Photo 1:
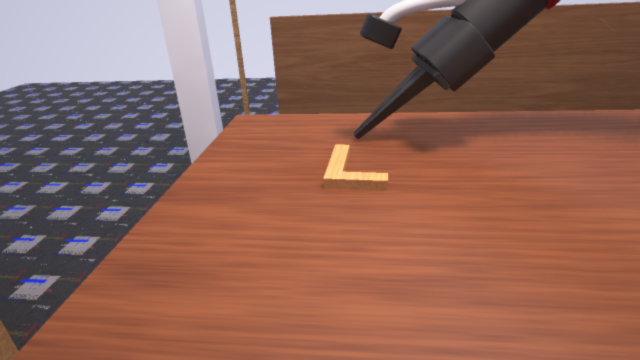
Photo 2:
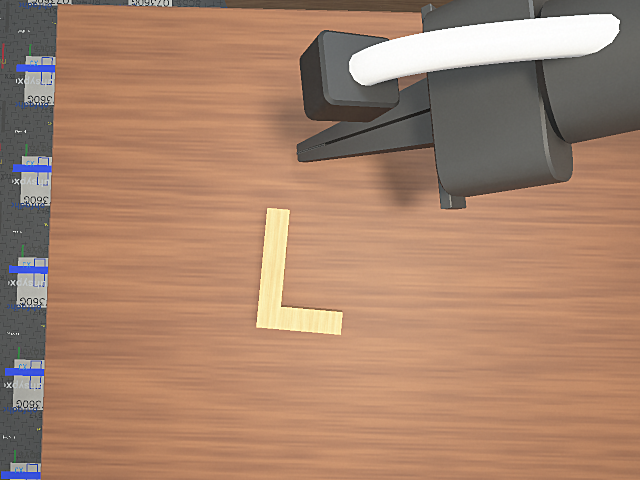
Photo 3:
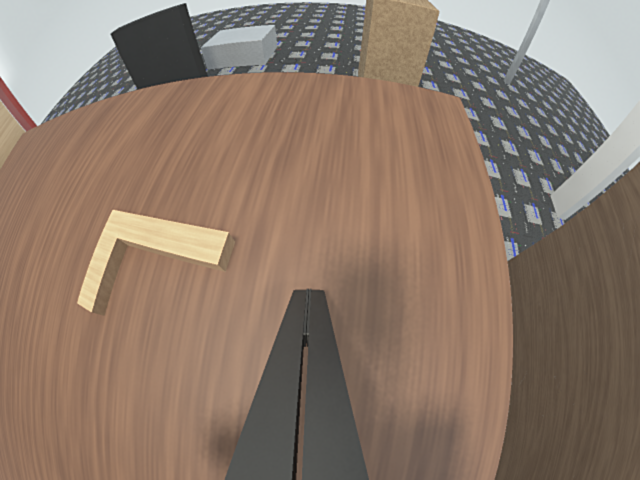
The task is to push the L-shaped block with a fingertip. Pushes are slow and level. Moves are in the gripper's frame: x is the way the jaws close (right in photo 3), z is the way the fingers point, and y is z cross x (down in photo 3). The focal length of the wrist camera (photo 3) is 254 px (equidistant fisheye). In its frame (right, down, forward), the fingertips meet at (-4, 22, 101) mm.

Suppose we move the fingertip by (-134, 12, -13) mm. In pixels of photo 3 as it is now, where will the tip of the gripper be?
(75, 305)

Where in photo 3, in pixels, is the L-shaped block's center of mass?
(137, 250)

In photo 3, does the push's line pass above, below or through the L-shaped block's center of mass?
Below it

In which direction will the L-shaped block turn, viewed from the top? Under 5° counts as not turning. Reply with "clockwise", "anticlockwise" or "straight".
clockwise
